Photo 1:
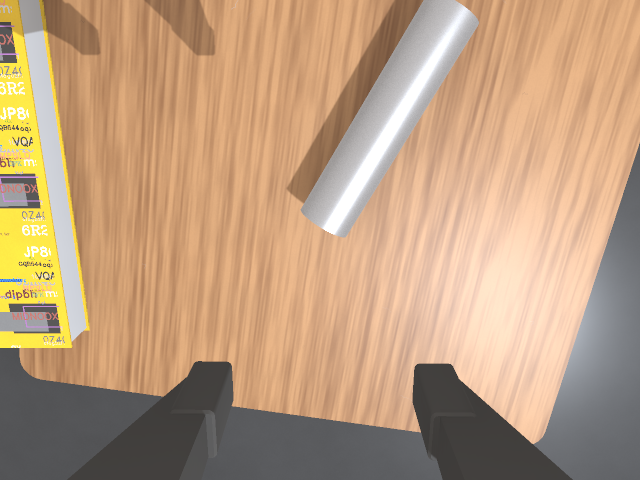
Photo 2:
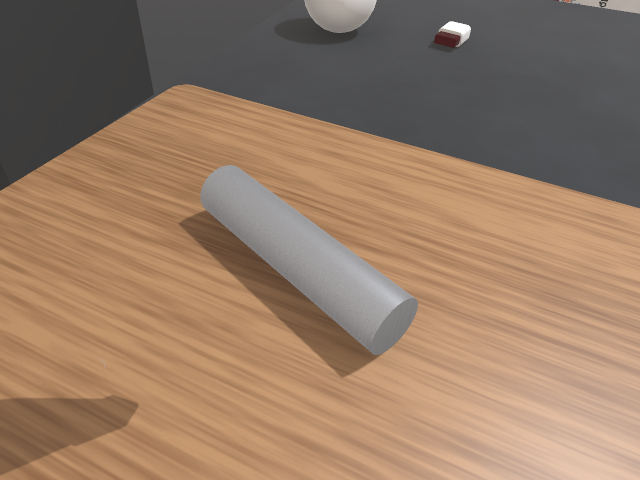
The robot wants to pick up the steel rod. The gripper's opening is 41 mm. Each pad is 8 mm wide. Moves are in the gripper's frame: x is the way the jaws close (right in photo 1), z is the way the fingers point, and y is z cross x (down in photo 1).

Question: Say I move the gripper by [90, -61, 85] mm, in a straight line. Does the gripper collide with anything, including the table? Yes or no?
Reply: No

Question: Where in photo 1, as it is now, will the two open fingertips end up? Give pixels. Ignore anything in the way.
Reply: [517, 104] and [632, 104]
